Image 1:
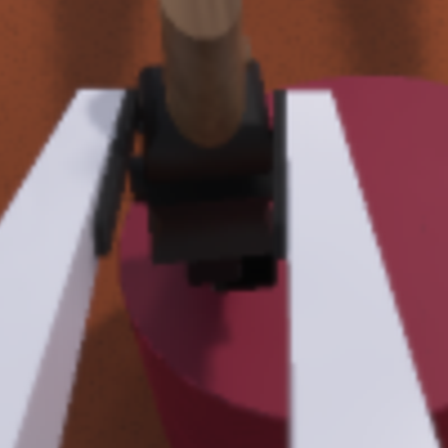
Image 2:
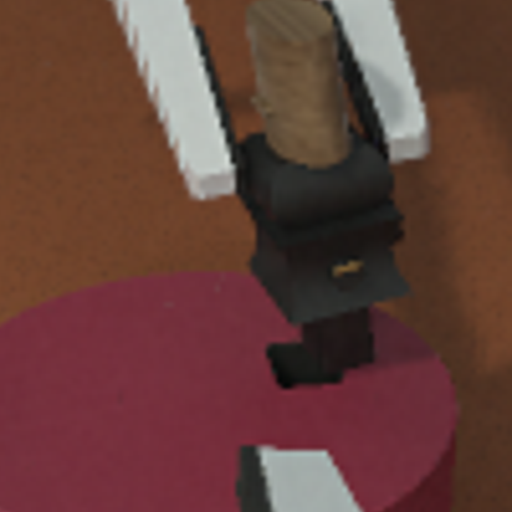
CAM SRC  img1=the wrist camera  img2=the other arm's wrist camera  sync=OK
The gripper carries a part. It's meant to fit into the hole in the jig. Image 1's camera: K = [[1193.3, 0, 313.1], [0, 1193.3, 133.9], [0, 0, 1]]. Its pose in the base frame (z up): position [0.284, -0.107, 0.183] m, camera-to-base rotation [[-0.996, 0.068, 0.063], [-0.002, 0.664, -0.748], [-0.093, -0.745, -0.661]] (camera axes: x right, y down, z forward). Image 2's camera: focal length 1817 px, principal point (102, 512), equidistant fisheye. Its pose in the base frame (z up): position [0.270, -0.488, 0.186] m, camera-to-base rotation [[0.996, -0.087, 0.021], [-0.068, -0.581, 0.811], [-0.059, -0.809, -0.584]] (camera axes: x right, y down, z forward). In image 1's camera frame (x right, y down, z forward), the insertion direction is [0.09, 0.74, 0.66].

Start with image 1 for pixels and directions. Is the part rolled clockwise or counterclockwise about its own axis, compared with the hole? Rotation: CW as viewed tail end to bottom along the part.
Counterclockwise
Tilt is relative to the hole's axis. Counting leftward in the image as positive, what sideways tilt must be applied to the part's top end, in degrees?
7°
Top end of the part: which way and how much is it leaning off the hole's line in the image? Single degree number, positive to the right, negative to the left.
7°
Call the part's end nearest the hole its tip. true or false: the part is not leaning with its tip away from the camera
false
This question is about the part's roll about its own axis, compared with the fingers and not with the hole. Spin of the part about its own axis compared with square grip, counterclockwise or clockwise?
Counterclockwise
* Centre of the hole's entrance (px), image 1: (245, 259)
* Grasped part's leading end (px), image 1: (211, 257)
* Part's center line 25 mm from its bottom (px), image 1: (206, 152)
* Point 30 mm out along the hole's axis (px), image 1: (219, 125)
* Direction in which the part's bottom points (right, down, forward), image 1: [-0.03, 0.72, 0.70]
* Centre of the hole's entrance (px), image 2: (304, 363)
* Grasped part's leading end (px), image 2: (338, 353)
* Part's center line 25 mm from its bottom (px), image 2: (318, 212)
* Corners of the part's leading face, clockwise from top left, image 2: (302, 344), (351, 331), (375, 362), (325, 376)
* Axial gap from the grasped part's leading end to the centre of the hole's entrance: 1 mm
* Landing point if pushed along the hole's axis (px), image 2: (338, 359)
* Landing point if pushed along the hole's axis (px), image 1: (212, 262)
